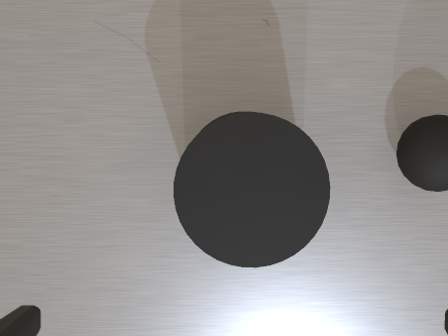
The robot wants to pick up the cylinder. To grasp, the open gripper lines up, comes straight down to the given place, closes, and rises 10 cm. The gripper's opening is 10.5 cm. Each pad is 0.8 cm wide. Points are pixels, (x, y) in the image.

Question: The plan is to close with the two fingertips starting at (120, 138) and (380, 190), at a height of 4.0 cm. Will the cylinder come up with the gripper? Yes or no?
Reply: Yes
